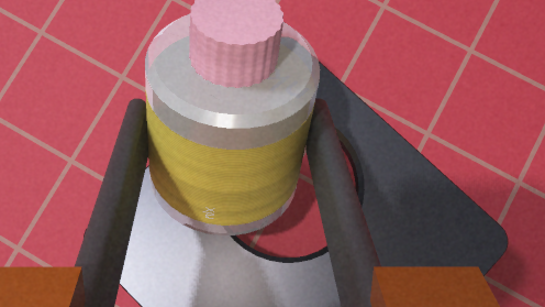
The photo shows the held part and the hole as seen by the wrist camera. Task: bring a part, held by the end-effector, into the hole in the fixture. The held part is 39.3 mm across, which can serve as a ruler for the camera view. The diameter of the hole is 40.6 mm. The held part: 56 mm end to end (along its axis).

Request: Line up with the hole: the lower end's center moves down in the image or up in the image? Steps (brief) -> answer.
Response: Lower end at (223, 177), hole at (287, 184)
Gap along the axis ≈ 10.6 mm
Pushed straight in, it lands at (224, 182)
Its miss has a component of 2.3 px up in the image
Scale that way ≈ 3.52 px/mm
Offset = 2.3 / 3.52 = 0.7 mm
=> Down
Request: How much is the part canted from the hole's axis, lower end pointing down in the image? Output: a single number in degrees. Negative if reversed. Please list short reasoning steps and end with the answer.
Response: Lower end at (223, 177)
50 mm back along its center line: (235, 34)
If it were straight, that would be at (216, 146)
The difference has a component of 120.0 px up in the image
At about 4.7 px/mm, that's 120.0 / 4.7 = 25.5 mm
Its top leans asin(25.5 / 50) = 31° that way, so its lower end points down in the image
=> +31
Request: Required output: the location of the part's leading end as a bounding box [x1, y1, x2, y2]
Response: [157, 129, 288, 232]
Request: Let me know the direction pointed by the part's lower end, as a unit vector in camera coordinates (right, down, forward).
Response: [-0.06, 0.67, 0.74]
